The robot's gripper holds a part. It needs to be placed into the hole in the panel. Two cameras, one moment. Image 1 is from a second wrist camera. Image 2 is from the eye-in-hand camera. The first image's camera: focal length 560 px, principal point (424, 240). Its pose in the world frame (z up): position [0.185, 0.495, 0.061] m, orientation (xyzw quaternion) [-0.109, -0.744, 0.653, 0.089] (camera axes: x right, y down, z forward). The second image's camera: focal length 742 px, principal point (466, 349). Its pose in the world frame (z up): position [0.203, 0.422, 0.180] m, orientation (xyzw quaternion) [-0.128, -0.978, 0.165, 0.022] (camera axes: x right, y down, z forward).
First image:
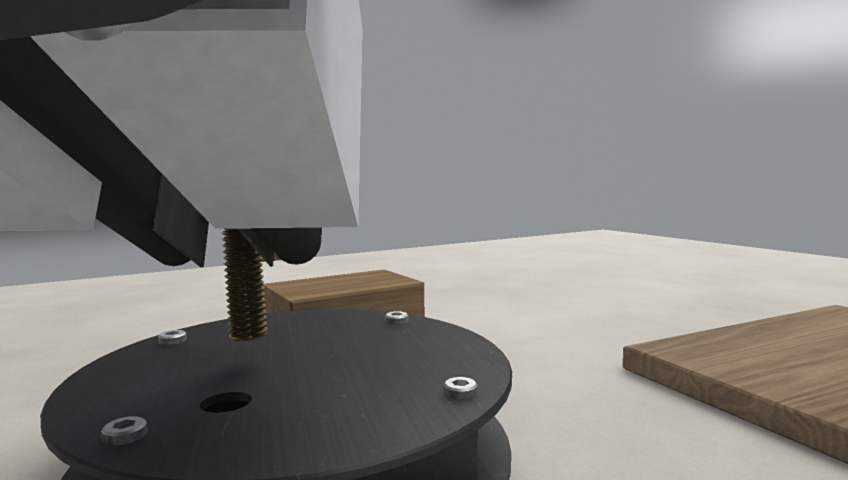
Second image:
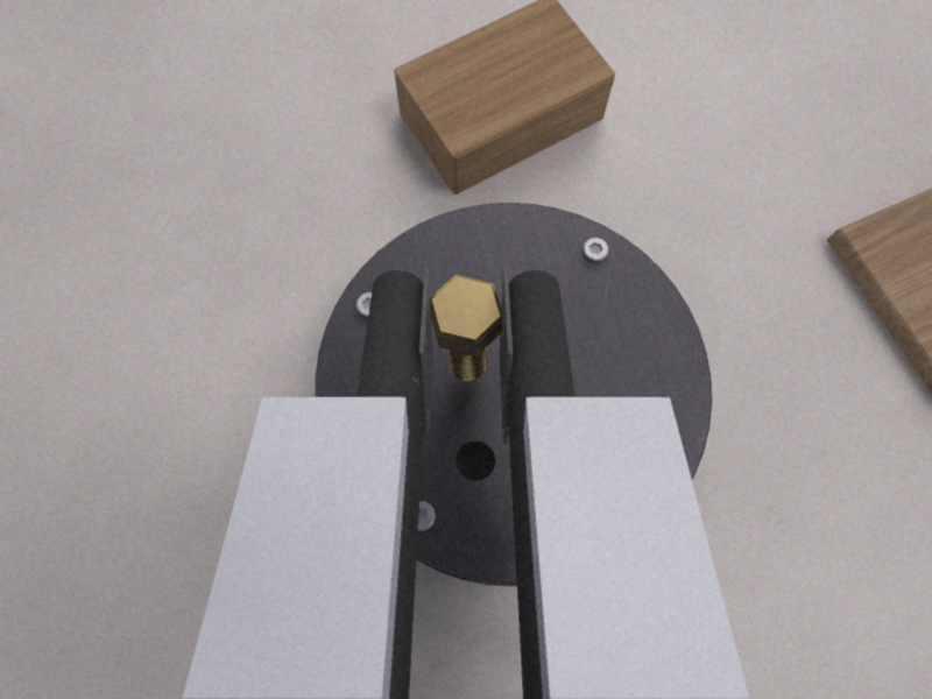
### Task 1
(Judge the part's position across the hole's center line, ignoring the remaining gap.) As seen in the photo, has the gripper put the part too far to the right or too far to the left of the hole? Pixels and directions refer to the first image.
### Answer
It has put it too far to the right.
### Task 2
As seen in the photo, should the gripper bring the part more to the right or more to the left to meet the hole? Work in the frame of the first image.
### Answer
It should bring it more to the left.
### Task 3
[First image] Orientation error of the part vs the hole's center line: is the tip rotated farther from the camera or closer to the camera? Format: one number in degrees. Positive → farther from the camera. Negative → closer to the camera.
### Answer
-1
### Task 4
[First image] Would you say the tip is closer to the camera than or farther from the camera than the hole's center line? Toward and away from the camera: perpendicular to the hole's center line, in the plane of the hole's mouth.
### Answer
farther
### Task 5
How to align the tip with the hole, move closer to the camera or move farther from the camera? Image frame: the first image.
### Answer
closer
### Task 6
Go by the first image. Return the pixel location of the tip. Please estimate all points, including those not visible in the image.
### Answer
(248, 335)
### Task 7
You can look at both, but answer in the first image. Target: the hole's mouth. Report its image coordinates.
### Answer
(226, 401)
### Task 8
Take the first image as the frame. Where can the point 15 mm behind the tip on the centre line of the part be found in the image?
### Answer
(243, 265)
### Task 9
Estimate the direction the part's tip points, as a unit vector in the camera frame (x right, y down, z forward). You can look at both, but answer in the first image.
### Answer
[0.03, 0.99, 0.13]
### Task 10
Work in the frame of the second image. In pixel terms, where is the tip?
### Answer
(468, 364)
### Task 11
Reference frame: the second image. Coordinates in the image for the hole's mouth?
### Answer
(475, 460)
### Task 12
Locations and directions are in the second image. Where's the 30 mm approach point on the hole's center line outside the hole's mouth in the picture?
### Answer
(477, 429)
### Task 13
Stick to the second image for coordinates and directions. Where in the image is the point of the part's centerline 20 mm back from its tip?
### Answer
(467, 332)
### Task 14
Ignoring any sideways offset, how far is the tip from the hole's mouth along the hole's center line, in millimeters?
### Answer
5.8 mm
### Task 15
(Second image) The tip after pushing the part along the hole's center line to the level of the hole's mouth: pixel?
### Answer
(468, 372)
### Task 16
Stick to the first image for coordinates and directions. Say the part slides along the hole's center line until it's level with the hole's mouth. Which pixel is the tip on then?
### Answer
(249, 362)
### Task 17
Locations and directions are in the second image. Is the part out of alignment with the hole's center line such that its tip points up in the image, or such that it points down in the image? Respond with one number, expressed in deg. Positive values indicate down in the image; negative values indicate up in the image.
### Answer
0
